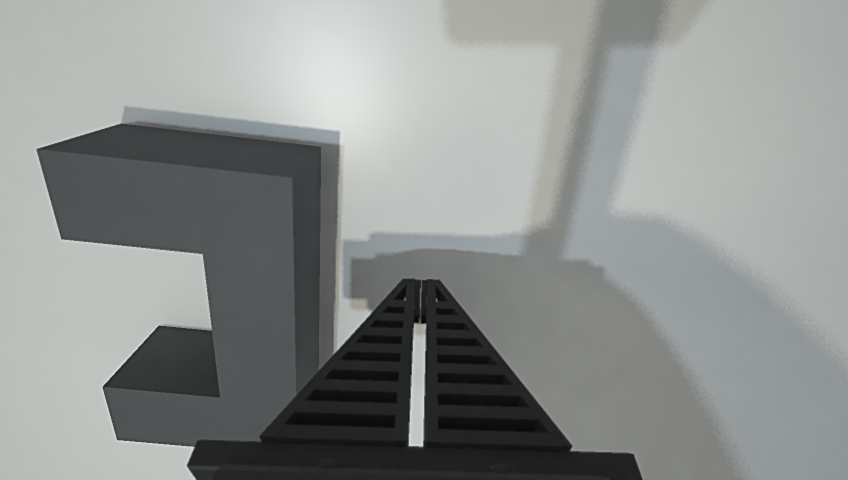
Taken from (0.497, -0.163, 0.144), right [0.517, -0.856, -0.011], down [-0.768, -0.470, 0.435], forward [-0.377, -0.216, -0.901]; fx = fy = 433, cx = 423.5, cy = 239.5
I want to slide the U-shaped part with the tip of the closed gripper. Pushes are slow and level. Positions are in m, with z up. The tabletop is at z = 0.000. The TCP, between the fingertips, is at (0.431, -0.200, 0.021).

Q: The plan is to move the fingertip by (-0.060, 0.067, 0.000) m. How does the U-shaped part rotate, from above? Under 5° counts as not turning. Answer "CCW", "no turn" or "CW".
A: no turn
